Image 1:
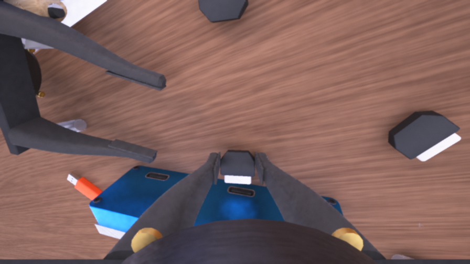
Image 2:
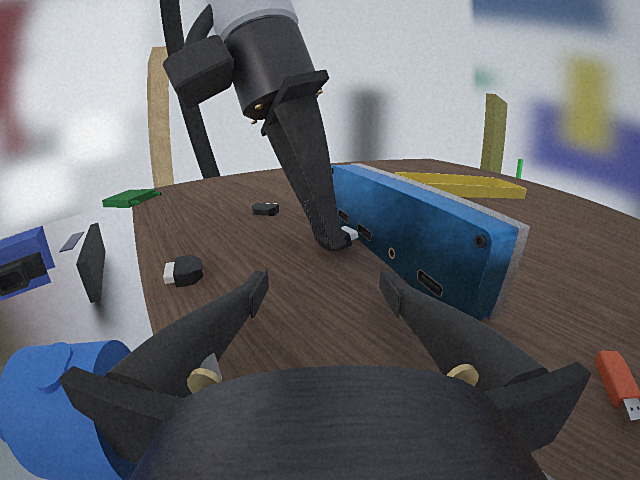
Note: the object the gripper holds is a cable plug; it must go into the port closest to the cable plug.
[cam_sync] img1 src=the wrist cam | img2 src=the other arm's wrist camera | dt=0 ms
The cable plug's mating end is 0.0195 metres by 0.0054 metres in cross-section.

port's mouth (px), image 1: [241, 191]
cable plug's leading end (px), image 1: [237, 181]
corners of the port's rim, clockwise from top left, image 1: [229, 186], [254, 190], [253, 196], [227, 191]
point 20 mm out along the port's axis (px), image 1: [241, 171]
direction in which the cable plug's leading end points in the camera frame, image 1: [0.00, 0.98, 0.19]
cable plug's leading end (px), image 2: [351, 231]
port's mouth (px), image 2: [364, 231]
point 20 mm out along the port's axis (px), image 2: [339, 234]
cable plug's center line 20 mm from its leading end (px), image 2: [326, 241]
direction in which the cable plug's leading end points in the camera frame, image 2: [0.90, -0.37, 0.24]
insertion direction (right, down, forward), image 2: [0.94, -0.12, 0.31]
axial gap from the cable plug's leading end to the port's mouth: 11 mm
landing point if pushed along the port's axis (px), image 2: [365, 229]
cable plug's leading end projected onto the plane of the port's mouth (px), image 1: [237, 193]

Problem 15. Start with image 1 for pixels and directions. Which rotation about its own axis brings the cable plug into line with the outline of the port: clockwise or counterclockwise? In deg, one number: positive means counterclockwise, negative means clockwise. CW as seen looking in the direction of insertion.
-7

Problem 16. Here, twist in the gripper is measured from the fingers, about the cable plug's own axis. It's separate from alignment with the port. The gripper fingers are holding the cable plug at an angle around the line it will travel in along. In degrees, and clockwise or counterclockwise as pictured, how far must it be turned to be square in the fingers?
7 degrees, counterclockwise

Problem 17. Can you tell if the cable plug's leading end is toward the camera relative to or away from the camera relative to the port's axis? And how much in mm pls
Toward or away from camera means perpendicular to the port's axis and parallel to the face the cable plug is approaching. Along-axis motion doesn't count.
toward, 2 mm

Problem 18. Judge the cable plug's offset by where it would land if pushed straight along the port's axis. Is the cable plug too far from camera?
No

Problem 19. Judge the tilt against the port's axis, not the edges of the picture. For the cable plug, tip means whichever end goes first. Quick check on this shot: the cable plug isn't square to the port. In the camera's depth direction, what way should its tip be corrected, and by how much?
Away from the camera, 15°
